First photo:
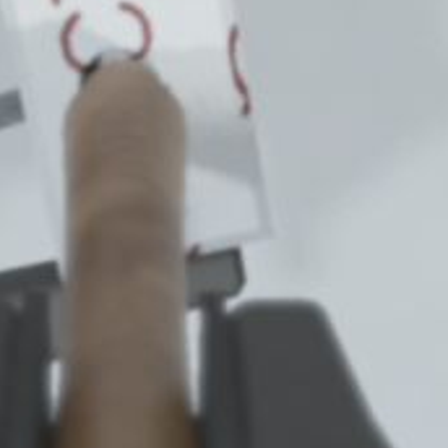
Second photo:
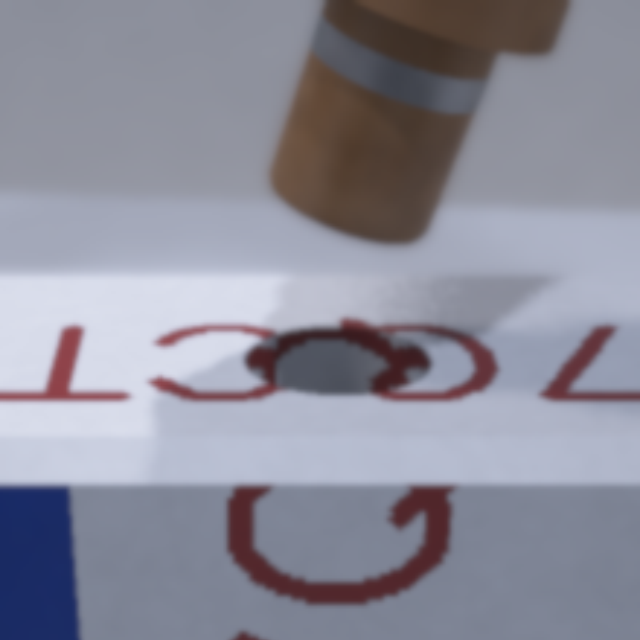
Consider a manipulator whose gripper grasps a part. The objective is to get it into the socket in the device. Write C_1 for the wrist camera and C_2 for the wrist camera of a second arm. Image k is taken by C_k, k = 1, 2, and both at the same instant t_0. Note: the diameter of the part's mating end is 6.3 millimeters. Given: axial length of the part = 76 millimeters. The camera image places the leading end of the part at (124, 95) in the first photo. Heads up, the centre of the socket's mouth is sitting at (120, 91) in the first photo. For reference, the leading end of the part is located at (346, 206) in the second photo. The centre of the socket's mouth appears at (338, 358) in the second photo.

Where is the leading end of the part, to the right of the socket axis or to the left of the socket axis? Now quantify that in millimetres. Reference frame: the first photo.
0.4 mm right

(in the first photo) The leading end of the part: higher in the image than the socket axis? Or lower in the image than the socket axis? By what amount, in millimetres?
0.1 mm lower

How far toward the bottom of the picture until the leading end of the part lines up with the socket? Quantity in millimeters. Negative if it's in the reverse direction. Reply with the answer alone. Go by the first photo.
-0.1

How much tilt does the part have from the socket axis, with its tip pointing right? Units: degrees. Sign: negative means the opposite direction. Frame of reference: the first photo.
0.2

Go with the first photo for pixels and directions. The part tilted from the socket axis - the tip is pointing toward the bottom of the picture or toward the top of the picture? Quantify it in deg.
18.2° up

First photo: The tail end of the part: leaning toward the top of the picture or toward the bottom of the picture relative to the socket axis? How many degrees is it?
18.2° down

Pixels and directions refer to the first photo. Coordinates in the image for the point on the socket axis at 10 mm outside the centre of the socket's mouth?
(119, 96)

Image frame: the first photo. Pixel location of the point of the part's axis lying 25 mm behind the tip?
(124, 231)

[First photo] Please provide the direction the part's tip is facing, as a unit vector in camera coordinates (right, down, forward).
[-0.01, -0.58, 0.81]

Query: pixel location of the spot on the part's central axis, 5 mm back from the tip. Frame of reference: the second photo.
(395, 73)

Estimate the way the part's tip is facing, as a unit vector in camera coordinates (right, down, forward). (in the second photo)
[-0.31, 0.76, 0.58]

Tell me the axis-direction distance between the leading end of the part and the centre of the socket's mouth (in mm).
5.7

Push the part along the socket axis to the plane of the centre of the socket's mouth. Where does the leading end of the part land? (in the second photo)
(342, 354)

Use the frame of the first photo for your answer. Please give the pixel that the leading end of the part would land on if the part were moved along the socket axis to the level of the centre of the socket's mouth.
(124, 92)
